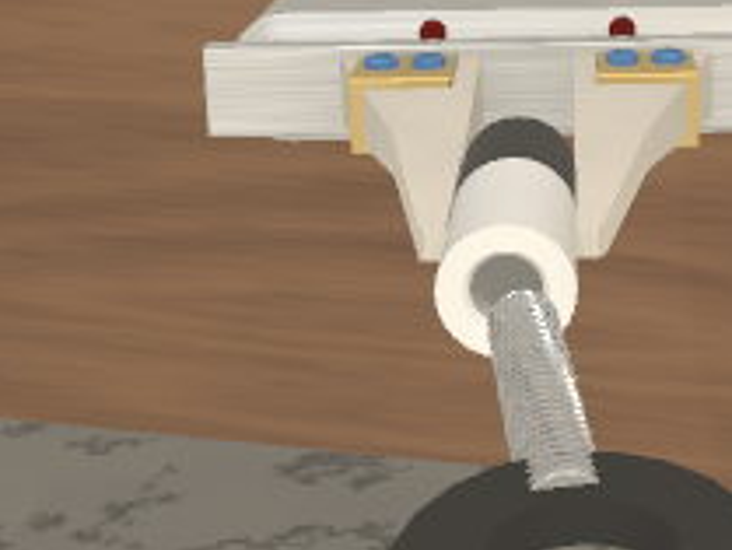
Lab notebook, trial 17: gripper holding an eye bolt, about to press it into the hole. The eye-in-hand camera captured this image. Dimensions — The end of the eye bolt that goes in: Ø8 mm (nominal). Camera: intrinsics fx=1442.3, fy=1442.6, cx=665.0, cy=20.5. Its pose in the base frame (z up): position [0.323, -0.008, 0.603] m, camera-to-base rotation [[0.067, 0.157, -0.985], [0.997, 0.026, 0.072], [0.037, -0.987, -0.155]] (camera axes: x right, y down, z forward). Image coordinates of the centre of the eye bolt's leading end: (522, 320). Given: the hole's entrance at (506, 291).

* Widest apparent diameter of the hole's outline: 74 px
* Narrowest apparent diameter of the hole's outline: 68 px
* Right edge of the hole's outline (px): (542, 294)
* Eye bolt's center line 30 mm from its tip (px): (558, 479)
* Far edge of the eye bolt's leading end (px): (519, 351)
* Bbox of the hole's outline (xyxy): [469, 257, 542, 325]
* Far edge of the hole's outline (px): (503, 326)
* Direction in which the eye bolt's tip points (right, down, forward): [-0.20, -0.29, 0.94]
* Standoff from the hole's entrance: 8 mm
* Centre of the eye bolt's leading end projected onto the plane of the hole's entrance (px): (524, 291)
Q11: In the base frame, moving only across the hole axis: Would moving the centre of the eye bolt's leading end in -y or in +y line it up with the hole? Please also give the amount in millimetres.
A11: -y, 2 mm
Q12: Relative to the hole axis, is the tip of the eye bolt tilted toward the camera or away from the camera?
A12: Toward
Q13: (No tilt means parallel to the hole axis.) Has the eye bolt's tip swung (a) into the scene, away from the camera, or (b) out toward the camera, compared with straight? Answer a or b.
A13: b
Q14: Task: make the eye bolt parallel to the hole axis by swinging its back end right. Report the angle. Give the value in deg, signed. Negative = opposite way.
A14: -8
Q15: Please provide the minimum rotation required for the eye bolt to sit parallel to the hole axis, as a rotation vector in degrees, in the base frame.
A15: [0, -4, -8]
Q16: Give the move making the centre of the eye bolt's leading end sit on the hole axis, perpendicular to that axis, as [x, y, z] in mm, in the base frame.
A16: [0.0, -2.1, -0.1]
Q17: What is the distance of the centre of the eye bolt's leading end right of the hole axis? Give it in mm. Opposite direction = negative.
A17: 2
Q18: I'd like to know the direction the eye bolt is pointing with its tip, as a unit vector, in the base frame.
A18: [-0.98, -0.14, 0.13]
